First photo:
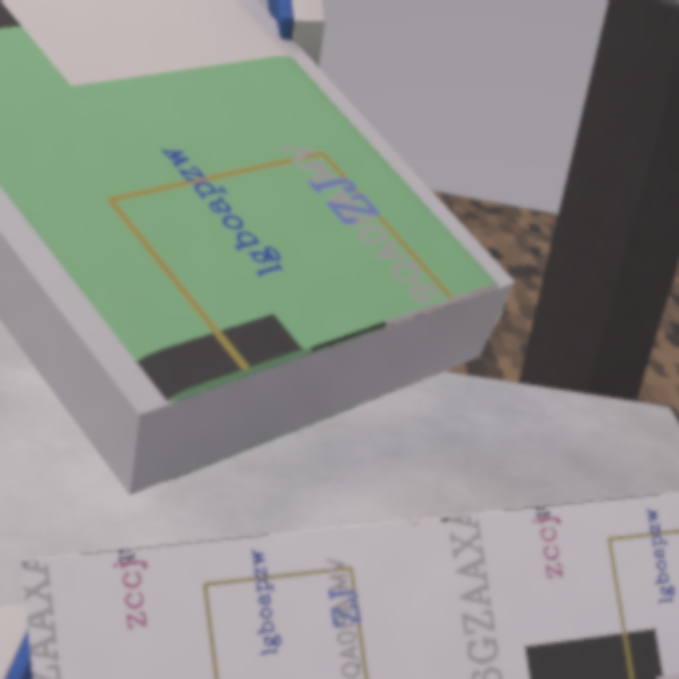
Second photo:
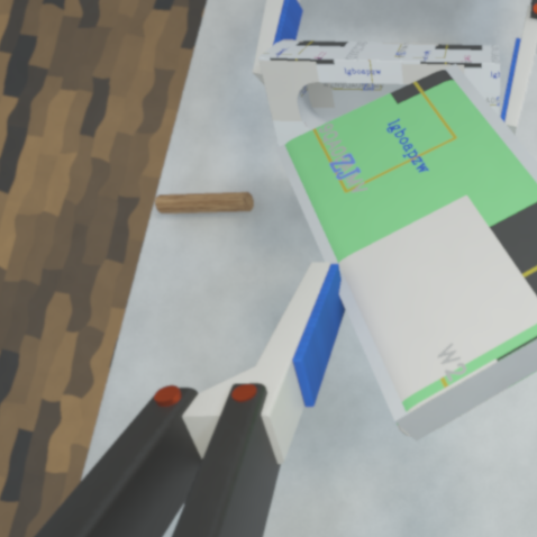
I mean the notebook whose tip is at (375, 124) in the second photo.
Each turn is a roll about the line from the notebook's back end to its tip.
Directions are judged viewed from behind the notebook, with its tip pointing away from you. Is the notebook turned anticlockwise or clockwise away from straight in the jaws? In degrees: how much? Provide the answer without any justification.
12° anticlockwise

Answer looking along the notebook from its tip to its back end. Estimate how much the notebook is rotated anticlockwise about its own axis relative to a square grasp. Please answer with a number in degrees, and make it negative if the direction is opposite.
-12

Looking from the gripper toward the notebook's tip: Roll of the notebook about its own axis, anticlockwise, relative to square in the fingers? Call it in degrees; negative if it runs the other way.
+12

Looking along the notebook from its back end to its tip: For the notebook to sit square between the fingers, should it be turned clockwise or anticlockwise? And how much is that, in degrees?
12° clockwise
